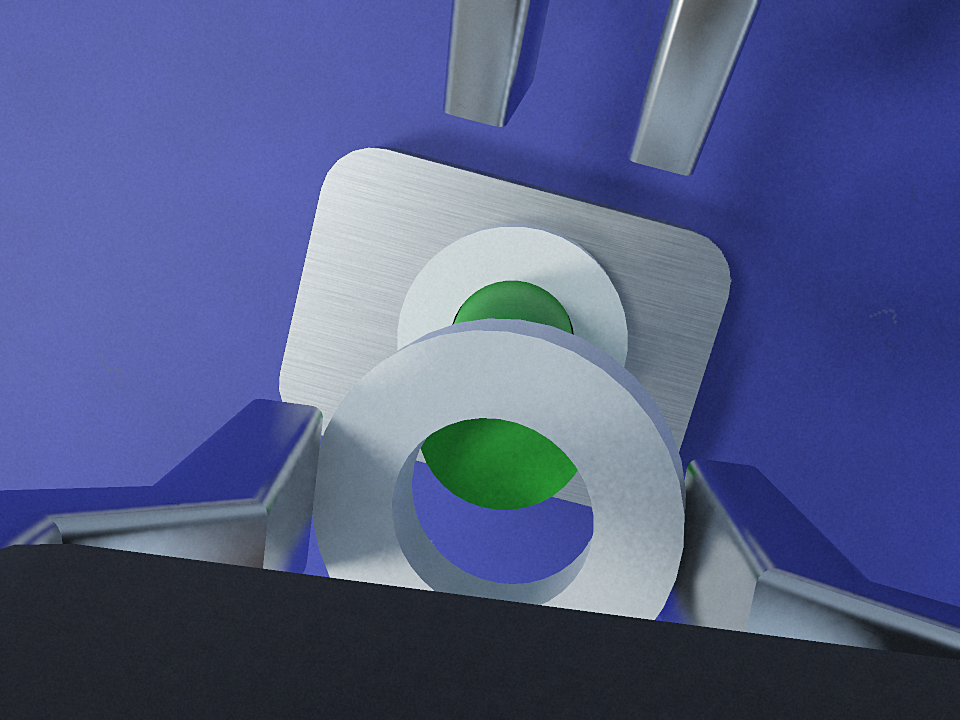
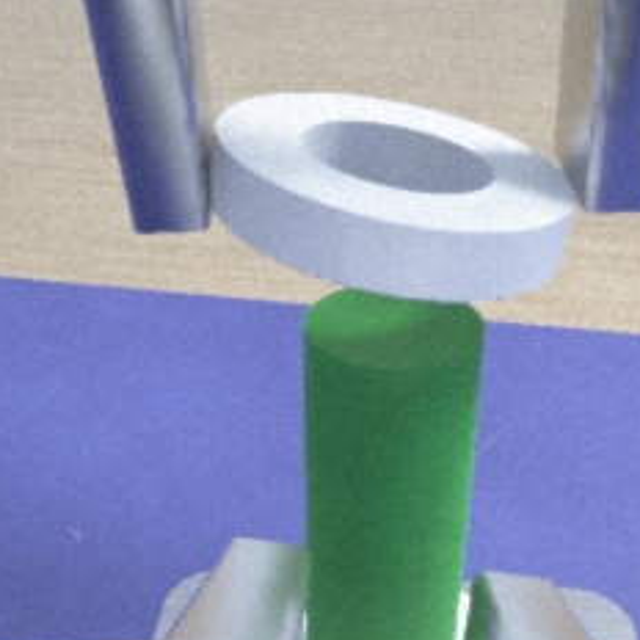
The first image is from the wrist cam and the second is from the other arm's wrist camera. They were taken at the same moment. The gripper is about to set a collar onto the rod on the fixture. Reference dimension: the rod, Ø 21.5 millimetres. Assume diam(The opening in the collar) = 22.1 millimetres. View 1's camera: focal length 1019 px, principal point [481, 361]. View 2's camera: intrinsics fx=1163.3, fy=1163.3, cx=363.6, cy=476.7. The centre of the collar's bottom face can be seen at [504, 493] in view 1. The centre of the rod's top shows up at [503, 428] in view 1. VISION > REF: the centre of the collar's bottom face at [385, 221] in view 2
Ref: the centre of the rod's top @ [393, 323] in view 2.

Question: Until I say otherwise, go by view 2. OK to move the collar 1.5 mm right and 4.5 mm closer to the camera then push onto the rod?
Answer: Not yet. Swing the collar's tail end 9° left, pivoting on its leading end. Then make that move, and push it straight on.
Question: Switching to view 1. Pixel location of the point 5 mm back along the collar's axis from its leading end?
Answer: [496, 508]
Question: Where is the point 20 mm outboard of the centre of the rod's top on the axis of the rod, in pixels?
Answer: [498, 480]
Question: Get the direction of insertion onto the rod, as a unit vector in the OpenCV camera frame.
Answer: [0.05, -0.21, 0.98]
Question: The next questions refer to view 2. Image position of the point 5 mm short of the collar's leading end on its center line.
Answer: [393, 179]
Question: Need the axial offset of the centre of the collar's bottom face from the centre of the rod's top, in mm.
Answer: 10.8 mm
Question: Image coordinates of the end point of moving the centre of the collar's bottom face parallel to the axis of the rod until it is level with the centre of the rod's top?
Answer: [382, 305]
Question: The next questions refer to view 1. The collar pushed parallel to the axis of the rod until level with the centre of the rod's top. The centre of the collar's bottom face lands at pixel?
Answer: [506, 464]
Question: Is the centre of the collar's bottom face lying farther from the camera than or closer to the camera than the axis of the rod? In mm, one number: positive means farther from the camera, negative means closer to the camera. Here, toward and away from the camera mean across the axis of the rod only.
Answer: 4.7
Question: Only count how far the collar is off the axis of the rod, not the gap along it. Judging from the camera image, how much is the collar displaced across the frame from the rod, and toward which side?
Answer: 0.8 mm toward the right
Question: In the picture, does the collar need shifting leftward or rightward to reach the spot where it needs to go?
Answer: It needs shifting leftward.
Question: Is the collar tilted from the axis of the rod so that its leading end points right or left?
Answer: Right
